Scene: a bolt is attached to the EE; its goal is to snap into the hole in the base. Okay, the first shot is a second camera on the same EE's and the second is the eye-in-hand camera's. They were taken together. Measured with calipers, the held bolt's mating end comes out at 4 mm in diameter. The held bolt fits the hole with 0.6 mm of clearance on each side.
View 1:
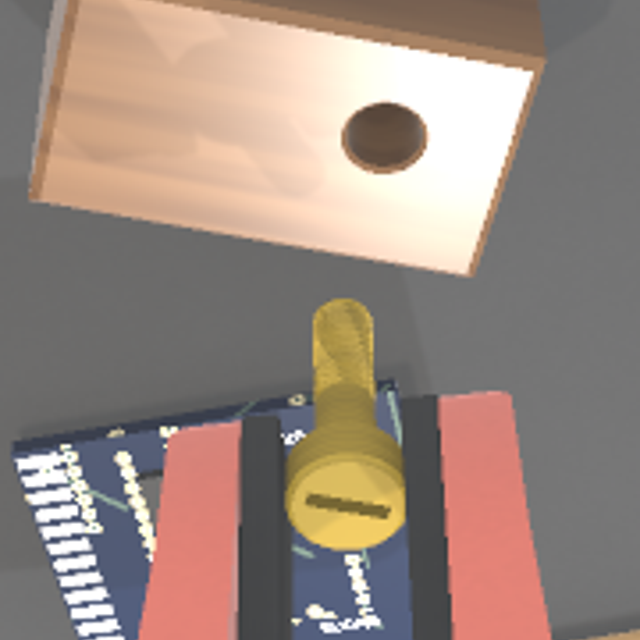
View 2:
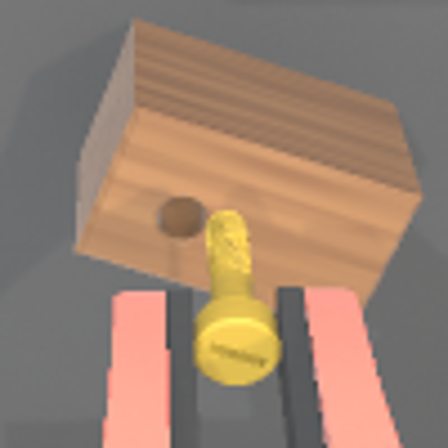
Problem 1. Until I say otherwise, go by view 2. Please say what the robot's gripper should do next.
Swing the bolt's tail end 3° toward the camera, pivoting on its tip. Shift the bolt 4.4 mm left and 6.0 mm away from the camera. Then slide it straight in.
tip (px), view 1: (342, 321)
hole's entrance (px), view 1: (384, 138)
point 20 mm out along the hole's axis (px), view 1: (395, 320)
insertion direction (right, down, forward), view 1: [-0.01, -0.63, 0.78]
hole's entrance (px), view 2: (182, 220)
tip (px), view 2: (226, 226)
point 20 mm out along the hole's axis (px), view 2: (188, 332)
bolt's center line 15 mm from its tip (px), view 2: (234, 323)
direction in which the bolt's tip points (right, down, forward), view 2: [0.02, -0.53, 0.85]
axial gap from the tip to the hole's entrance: 11.4 mm
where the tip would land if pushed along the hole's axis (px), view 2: (220, 167)
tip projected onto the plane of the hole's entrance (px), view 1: (338, 219)
